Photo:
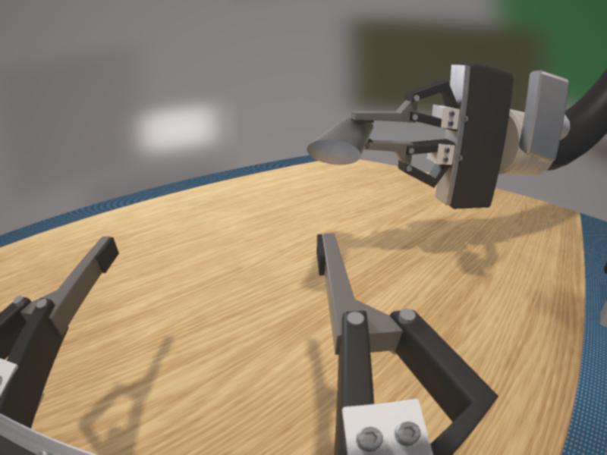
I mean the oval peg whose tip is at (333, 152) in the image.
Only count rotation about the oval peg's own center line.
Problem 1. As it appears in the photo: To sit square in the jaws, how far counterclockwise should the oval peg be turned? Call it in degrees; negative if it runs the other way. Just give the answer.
2
